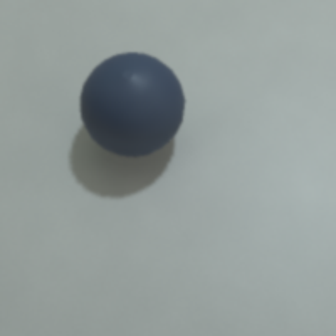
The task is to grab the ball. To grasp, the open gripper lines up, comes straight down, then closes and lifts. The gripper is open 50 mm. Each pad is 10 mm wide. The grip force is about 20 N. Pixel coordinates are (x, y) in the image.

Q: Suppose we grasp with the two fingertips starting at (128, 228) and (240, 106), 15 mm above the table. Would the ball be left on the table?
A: Yes.
